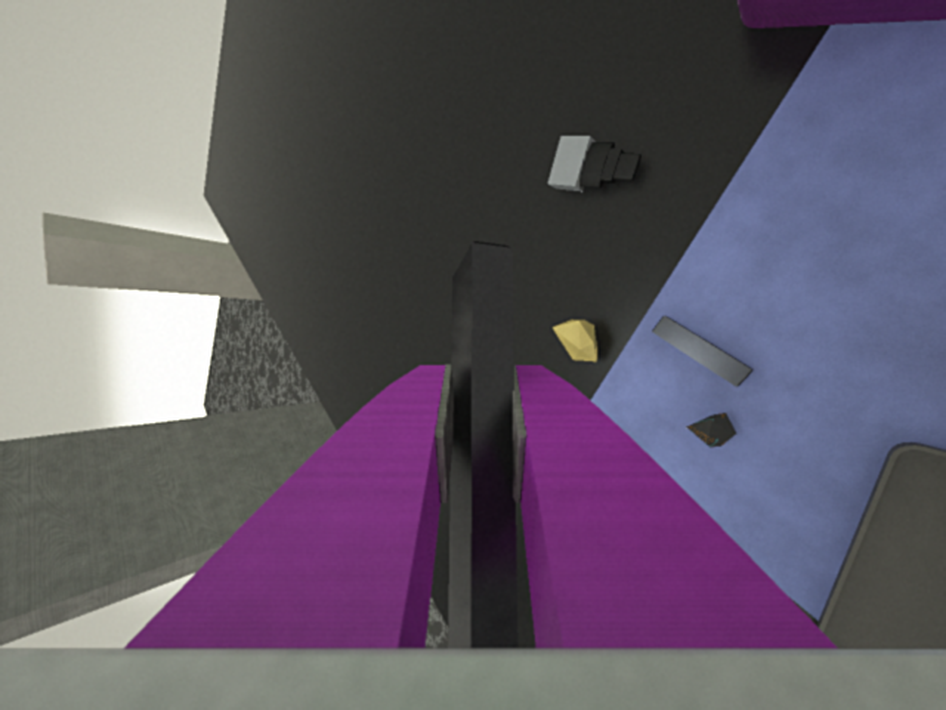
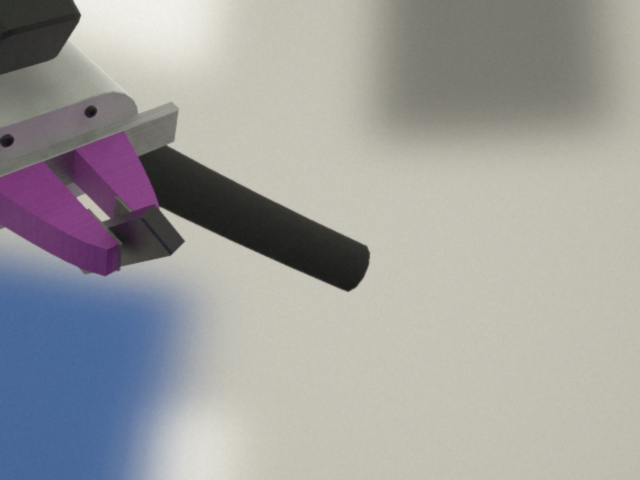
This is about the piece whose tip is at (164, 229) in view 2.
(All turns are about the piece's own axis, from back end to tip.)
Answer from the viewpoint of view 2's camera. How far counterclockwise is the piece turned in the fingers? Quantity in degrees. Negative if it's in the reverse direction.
+16
